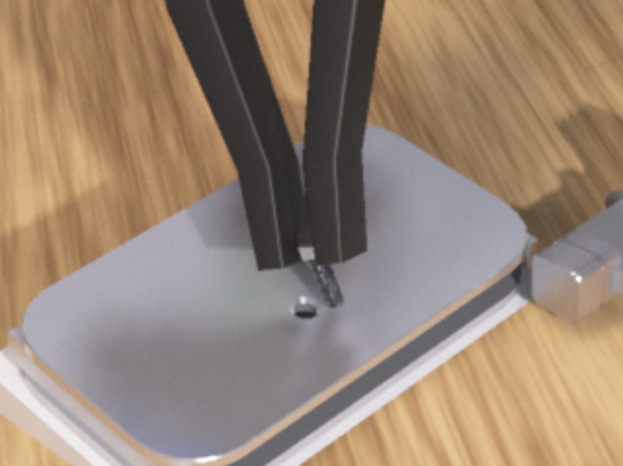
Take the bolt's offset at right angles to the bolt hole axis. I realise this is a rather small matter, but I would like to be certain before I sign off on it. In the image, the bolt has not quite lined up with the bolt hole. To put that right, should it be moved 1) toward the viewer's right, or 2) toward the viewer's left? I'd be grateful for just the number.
2
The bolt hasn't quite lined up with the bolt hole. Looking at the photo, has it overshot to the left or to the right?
It has overshot to the right.
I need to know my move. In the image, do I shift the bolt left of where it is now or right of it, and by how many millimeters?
Left of it, 7.3 mm
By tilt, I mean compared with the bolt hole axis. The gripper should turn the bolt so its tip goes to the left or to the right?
So the tip goes to the left.
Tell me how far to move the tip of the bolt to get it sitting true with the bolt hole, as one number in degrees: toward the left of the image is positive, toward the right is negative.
20°
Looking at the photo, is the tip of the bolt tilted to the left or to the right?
To the right.
